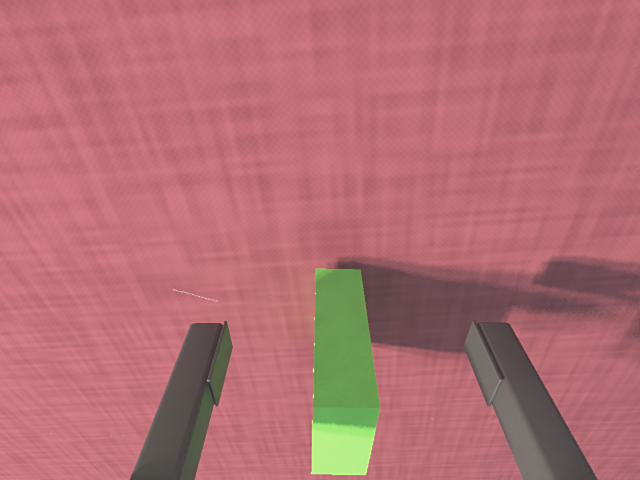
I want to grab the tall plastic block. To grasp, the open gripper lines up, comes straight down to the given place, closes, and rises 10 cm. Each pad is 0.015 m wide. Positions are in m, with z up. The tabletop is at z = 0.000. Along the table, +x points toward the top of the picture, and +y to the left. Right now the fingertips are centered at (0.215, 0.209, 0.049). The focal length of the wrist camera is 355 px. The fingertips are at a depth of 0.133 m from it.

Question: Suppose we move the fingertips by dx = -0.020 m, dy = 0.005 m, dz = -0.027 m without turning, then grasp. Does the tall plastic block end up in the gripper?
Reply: Yes

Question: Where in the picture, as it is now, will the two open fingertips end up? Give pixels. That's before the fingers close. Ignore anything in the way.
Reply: (238, 316) and (428, 315)

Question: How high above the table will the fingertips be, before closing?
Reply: 0.022 m

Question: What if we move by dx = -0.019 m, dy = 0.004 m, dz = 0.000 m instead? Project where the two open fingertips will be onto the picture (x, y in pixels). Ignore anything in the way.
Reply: (226, 364) and (446, 364)

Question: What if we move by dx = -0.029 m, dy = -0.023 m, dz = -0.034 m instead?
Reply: (299, 319) and (477, 318)
